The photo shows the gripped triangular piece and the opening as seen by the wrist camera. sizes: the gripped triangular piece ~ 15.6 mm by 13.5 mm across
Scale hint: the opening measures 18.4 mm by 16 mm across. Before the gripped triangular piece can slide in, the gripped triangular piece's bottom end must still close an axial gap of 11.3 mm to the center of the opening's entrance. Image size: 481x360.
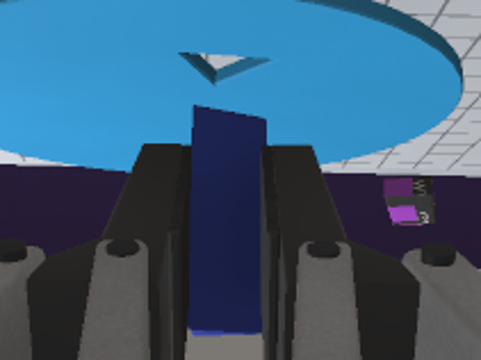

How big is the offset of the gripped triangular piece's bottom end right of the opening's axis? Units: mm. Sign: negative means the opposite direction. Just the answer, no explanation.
-1.1
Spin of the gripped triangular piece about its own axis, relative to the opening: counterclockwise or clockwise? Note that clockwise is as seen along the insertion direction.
Clockwise
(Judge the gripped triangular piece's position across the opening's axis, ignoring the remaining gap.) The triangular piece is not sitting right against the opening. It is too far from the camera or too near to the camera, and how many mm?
Too near to the camera, by 3.5 mm.
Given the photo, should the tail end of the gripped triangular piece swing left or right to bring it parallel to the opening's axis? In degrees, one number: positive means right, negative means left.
0
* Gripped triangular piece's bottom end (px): (218, 116)
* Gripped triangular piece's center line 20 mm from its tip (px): (217, 221)
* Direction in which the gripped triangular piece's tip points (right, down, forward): [0.01, -0.97, 0.23]
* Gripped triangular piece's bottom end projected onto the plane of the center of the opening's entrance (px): (218, 60)
